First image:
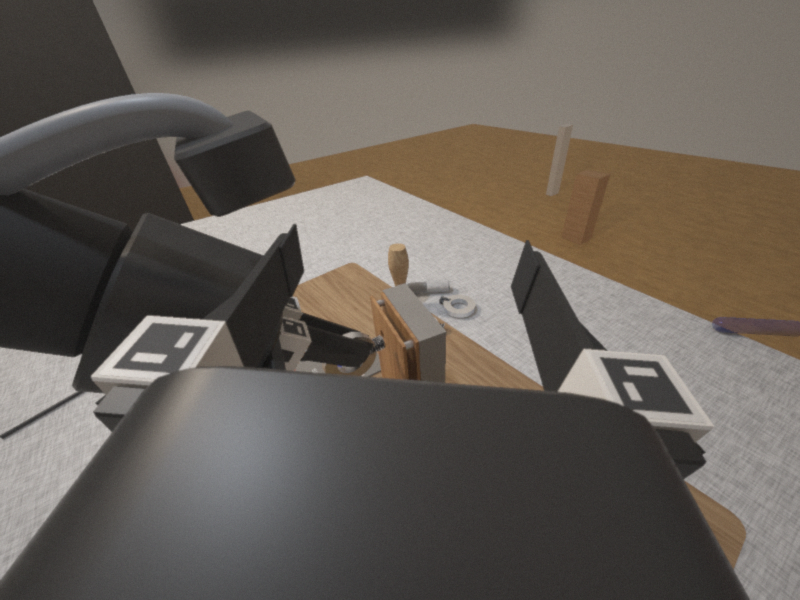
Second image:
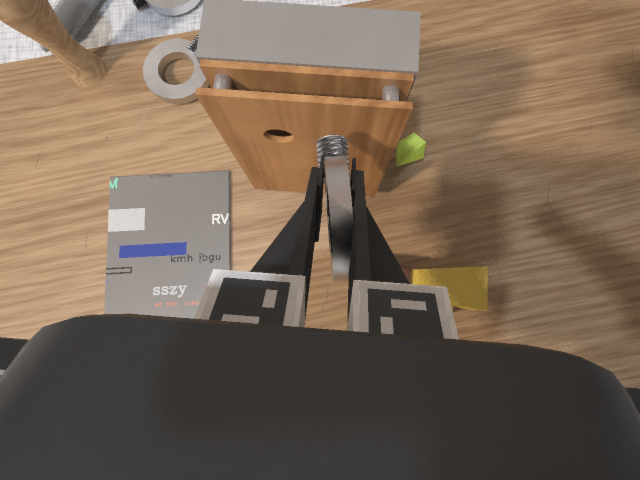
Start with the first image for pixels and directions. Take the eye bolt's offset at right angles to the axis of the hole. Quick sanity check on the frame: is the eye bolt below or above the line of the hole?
Below

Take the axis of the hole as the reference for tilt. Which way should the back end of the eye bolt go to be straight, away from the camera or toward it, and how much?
Away from the camera, 5 degrees.

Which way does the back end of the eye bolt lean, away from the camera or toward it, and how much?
Toward the camera, 5 degrees.

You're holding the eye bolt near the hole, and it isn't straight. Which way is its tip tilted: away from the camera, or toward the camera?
away

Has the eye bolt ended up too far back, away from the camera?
No

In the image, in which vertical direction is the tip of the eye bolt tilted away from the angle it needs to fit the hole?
Up

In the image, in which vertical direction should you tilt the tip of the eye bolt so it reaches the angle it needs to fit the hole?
Down

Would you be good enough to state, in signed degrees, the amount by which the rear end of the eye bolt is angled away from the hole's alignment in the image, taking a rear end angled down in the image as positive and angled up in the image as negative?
+7°
